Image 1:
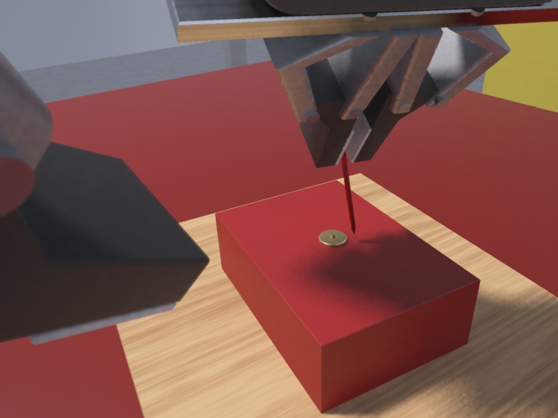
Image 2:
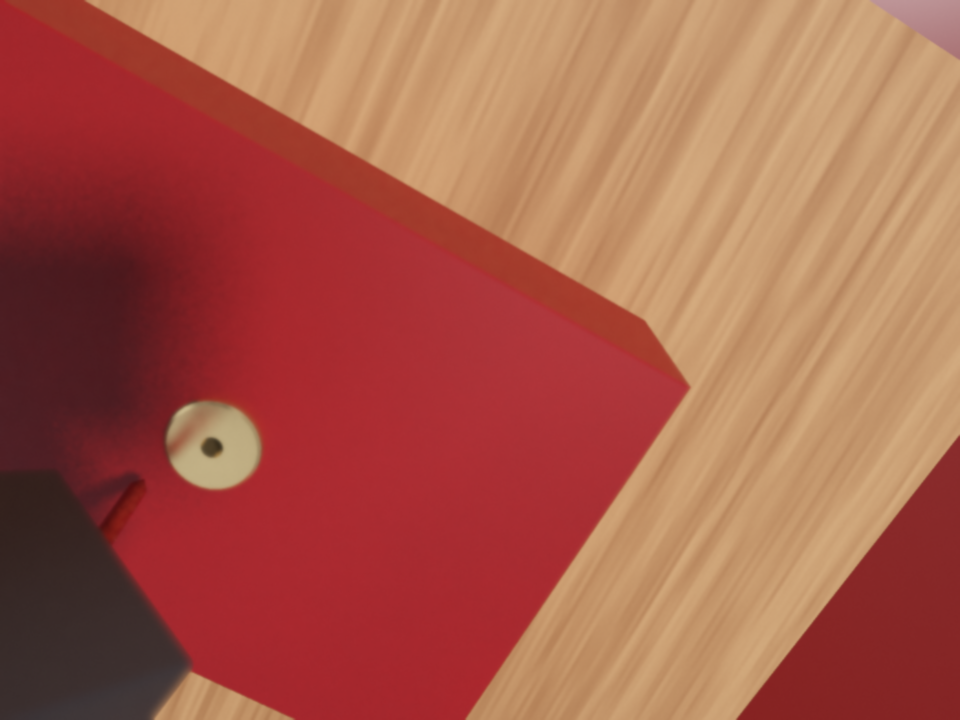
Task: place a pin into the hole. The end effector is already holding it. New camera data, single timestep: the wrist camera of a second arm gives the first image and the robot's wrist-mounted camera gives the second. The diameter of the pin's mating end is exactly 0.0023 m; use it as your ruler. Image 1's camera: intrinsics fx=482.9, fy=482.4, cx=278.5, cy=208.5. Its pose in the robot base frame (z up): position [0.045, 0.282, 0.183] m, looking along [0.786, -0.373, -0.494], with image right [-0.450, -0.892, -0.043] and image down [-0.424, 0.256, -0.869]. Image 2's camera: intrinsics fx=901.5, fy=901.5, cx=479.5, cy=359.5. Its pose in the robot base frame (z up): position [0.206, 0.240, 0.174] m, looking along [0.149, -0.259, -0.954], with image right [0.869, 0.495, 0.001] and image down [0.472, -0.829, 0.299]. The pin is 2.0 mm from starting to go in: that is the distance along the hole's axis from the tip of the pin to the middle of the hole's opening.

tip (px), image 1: (354, 234)
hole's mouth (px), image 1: (332, 236)
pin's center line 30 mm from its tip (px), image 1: (345, 173)
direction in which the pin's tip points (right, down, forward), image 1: [0.19, 0.85, 0.49]
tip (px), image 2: (143, 480)
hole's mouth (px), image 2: (211, 447)
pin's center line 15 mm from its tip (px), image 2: (112, 525)
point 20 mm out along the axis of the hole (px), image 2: (160, 519)
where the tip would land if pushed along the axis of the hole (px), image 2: (149, 473)
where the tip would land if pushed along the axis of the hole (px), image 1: (353, 238)
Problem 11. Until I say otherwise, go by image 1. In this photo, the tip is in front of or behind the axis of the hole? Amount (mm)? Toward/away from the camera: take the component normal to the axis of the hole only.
in front, 0.5 mm
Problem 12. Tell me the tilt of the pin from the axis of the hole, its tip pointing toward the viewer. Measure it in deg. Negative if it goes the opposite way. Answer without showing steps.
-1
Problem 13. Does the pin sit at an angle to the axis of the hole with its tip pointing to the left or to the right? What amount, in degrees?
right, 8°
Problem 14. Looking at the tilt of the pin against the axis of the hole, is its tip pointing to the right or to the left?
right
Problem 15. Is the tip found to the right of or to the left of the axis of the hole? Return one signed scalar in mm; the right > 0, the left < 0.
+9.4
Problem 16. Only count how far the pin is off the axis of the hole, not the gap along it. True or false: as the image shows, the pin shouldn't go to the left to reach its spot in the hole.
False
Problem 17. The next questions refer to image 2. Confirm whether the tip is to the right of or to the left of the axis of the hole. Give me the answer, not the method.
left
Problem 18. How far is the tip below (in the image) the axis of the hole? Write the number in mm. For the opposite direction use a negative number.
+3.7
